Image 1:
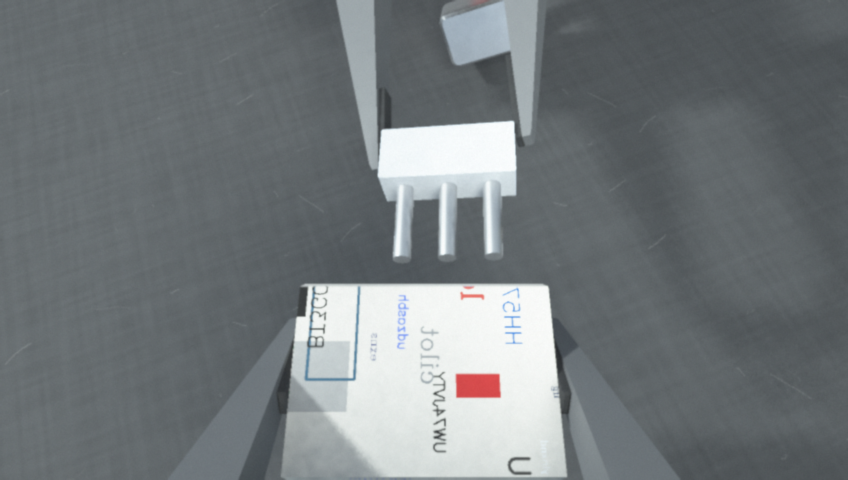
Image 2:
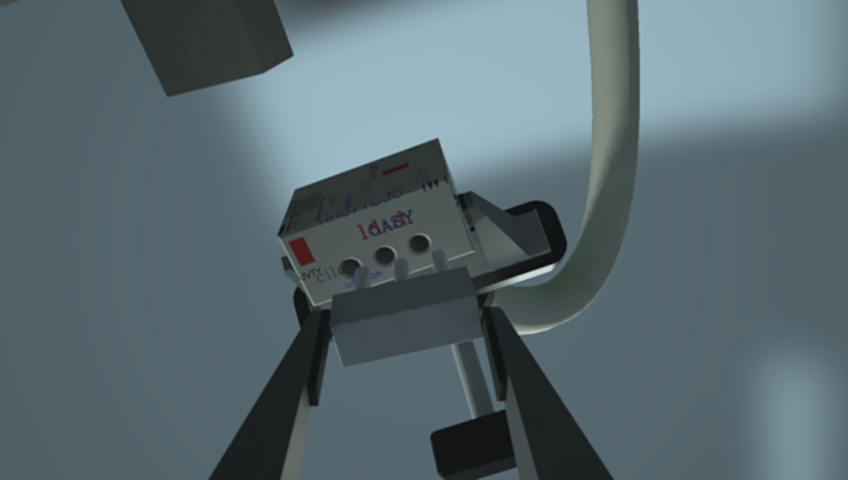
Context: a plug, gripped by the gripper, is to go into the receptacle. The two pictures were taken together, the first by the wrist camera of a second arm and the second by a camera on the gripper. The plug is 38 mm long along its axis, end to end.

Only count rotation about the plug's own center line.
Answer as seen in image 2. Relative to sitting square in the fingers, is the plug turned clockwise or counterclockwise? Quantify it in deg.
Counterclockwise, 11 deg
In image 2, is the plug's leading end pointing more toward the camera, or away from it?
Away
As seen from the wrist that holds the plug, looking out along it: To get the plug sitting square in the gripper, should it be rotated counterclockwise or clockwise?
Clockwise
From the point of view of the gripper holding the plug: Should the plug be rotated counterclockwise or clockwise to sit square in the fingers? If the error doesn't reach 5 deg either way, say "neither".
Clockwise
